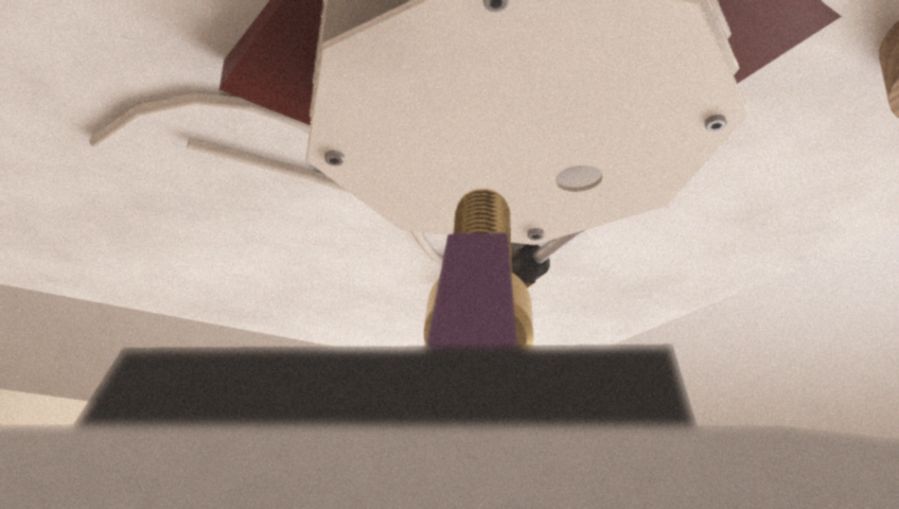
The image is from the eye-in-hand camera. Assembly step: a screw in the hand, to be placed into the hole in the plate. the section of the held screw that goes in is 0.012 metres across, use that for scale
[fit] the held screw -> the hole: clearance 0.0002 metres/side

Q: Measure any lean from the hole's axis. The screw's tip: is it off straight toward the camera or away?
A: Away, by 30.5°.
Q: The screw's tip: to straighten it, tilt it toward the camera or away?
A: Toward, by 30.5°.
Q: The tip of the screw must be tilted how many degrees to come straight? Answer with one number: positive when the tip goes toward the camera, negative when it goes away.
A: +30.5°
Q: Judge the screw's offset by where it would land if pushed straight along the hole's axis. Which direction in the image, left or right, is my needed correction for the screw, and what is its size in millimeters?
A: Right, 23.0 mm
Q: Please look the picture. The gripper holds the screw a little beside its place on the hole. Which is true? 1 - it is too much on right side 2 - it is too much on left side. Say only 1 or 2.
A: 2
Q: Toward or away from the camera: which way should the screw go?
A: Away from the camera
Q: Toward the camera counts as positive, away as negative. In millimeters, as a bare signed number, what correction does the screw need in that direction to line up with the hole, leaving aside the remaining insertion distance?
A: -30.1
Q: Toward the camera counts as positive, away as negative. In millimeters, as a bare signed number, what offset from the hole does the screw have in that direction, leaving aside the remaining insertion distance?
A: 30.1
